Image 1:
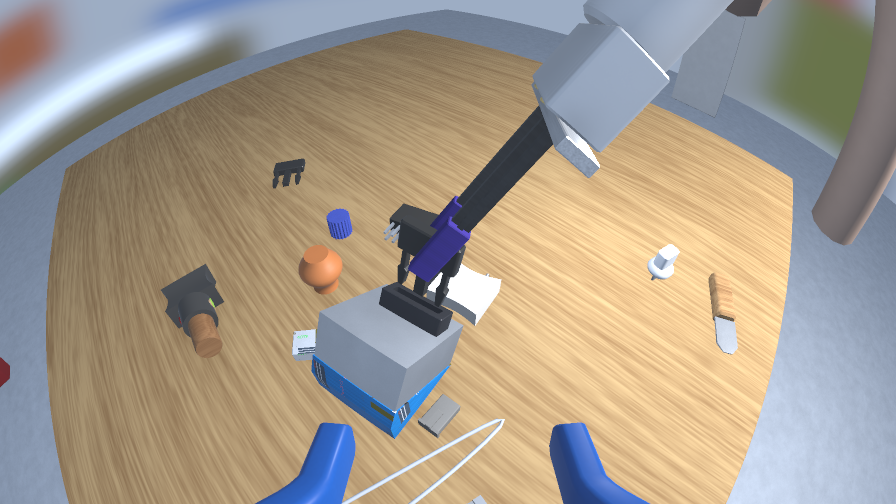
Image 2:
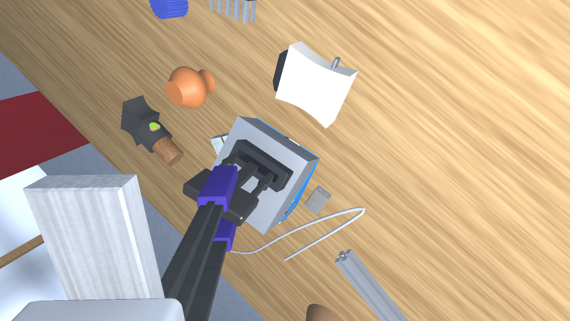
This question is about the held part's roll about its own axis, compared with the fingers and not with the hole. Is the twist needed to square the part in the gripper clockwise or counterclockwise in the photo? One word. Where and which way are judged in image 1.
counterclockwise
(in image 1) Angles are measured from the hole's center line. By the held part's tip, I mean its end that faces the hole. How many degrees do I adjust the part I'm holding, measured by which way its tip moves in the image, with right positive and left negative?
-2°
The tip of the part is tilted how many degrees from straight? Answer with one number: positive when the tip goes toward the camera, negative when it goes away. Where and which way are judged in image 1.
-21°
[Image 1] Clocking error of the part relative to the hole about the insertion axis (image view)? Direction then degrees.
CCW 3 deg
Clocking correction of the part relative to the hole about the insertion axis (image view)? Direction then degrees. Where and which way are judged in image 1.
CW 3 deg
